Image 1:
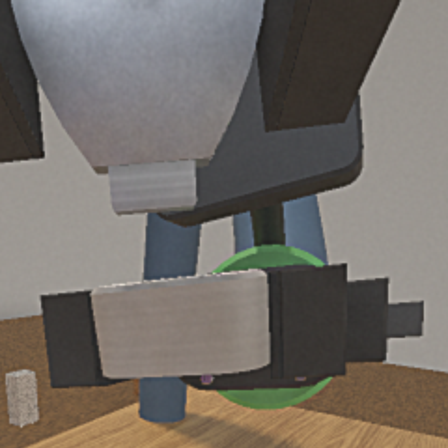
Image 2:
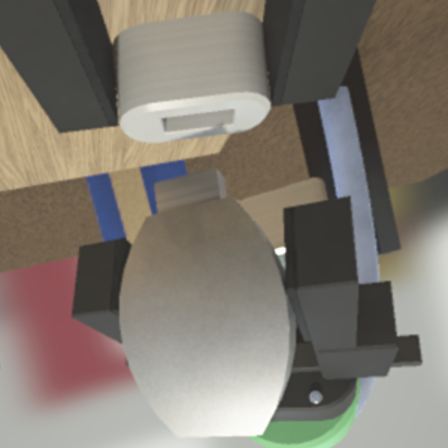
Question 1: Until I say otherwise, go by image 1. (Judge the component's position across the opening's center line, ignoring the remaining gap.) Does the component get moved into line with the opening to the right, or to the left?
right

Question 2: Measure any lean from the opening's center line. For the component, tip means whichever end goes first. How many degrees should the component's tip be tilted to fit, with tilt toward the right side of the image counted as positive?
2.1°
